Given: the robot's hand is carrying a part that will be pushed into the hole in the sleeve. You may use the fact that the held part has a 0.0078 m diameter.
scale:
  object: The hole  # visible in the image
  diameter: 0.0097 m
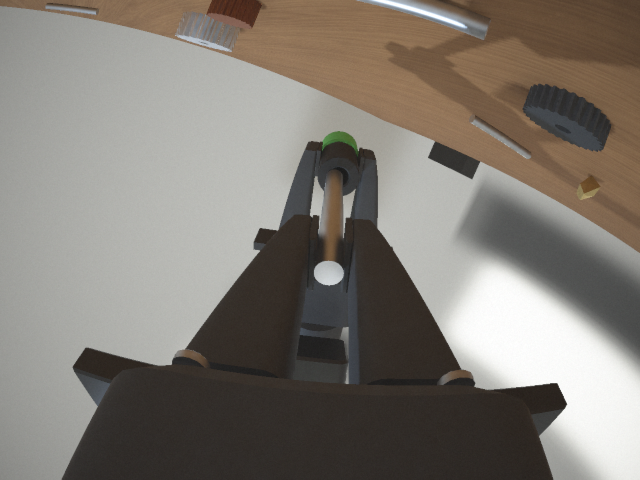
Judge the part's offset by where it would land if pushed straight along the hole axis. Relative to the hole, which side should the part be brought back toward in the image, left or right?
Right
